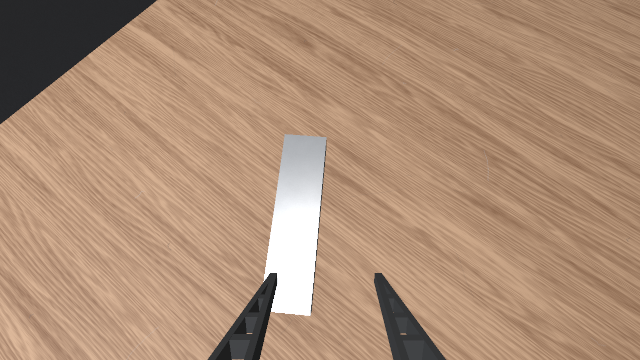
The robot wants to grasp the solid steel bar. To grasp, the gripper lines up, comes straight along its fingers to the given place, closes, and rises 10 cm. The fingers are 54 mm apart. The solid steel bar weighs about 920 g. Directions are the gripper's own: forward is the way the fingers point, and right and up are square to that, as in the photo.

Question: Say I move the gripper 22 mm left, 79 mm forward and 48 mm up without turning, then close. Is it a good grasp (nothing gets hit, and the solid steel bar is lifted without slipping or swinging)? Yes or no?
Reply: No

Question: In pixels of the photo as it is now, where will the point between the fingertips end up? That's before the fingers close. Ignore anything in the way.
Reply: (295, 162)

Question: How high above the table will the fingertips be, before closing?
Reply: 41 mm

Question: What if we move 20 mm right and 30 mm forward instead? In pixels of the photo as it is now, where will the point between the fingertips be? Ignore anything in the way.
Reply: (355, 250)

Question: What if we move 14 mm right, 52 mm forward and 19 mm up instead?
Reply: (344, 210)

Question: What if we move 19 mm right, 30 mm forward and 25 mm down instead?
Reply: (354, 282)
